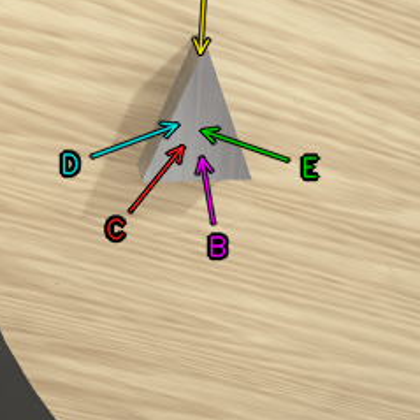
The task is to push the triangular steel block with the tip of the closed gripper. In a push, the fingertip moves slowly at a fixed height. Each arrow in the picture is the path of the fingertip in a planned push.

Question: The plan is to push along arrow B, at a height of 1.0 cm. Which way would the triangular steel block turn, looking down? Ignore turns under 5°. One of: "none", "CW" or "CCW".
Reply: none
